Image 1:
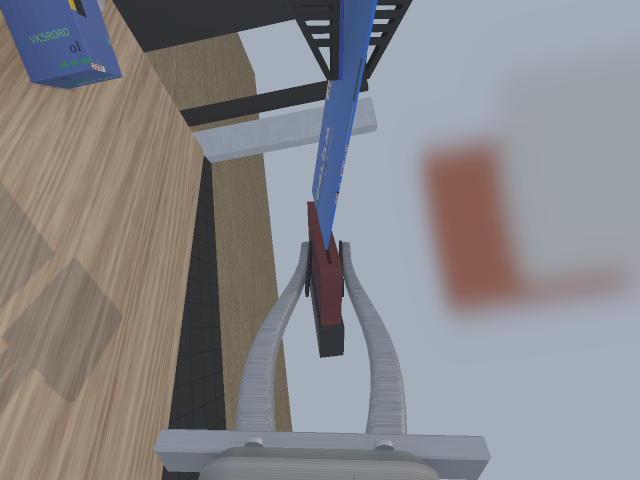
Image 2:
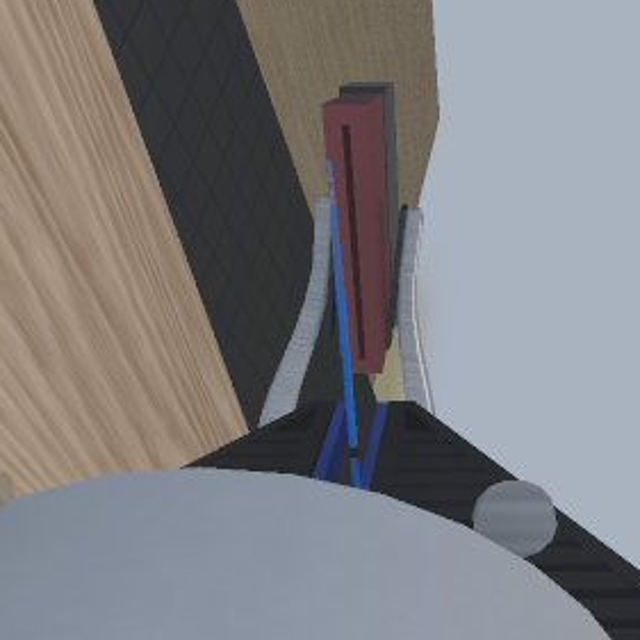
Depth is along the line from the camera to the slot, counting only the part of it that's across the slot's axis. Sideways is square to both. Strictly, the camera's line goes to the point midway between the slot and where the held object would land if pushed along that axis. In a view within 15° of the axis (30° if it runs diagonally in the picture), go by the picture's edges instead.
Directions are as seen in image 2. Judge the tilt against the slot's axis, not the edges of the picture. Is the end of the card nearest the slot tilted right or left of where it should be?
left

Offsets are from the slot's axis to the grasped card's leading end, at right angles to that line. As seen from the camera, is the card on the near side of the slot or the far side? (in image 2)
far

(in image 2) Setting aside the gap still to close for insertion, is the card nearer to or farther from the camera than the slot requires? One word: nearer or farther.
farther

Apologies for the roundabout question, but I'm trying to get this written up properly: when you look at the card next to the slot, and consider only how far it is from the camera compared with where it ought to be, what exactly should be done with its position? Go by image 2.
Move it closer to the camera
